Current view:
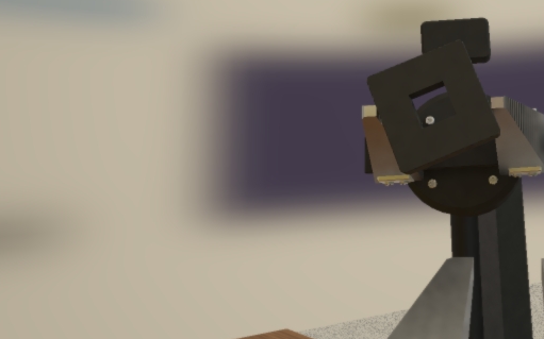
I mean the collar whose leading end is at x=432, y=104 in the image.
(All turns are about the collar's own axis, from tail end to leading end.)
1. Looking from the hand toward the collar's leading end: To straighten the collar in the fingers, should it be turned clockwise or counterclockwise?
Counterclockwise
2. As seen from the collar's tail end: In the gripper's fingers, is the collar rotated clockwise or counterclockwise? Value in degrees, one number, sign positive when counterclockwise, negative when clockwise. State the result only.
-19.3
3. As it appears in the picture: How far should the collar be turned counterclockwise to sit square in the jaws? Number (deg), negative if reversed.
-19.3
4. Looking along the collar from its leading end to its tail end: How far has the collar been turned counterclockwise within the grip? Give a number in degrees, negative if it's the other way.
19.3
